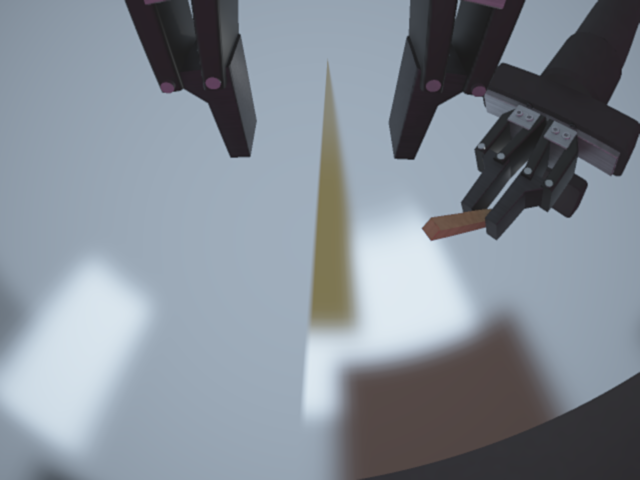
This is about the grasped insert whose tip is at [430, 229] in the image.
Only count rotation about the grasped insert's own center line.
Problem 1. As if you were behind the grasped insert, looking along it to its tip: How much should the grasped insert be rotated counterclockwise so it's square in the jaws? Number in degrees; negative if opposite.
-18.6
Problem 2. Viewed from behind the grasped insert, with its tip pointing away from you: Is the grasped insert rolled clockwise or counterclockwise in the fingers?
counterclockwise
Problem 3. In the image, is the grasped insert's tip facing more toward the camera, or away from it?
toward
